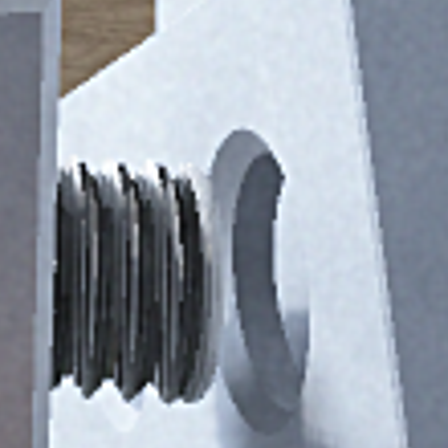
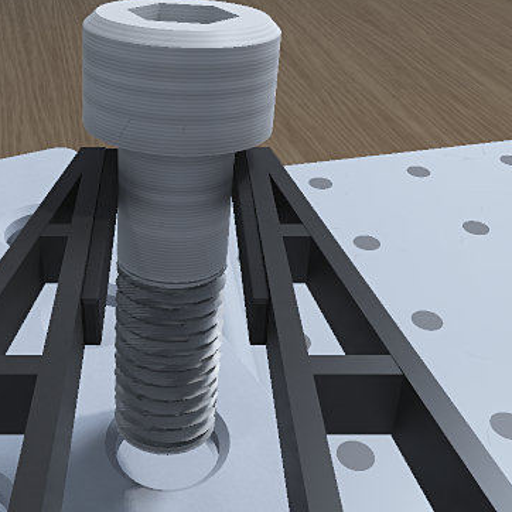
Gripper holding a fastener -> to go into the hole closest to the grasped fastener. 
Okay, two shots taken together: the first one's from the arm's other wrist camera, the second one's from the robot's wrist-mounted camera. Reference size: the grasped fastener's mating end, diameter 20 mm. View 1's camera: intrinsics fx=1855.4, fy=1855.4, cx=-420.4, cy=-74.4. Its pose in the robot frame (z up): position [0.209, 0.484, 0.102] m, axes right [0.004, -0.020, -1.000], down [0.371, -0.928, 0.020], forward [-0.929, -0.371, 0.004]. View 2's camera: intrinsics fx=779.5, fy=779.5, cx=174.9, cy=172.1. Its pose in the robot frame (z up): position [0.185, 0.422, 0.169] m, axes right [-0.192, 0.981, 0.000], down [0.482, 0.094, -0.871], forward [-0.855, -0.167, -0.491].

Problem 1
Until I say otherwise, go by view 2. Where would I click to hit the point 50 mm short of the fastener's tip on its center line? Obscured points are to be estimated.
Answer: (175, 184)

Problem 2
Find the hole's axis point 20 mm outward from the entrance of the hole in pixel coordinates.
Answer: (167, 361)

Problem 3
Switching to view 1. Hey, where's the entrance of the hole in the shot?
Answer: (251, 279)

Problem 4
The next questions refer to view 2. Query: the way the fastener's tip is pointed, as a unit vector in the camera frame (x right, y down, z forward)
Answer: [-0.04, 0.93, 0.37]

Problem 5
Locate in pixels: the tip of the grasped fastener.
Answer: (164, 421)

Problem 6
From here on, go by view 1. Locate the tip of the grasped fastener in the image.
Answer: (199, 283)

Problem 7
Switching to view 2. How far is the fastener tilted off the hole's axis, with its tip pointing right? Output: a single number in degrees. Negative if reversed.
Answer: -2

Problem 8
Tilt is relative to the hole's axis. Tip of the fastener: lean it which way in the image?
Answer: Right

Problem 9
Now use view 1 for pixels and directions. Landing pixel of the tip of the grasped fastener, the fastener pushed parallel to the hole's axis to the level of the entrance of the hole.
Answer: (247, 282)

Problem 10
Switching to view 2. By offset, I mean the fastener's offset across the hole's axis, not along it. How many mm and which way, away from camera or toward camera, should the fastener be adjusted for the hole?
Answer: 1 mm toward the camera.

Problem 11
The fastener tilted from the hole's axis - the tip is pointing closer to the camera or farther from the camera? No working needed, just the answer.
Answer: Closer

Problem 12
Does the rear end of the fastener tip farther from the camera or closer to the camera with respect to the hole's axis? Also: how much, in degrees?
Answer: Farther, 7°

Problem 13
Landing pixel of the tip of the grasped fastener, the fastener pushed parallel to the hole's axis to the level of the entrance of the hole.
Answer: (164, 436)

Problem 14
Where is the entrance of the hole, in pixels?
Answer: (167, 438)

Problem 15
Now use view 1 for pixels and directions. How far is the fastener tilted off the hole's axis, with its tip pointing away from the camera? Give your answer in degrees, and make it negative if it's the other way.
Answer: -6
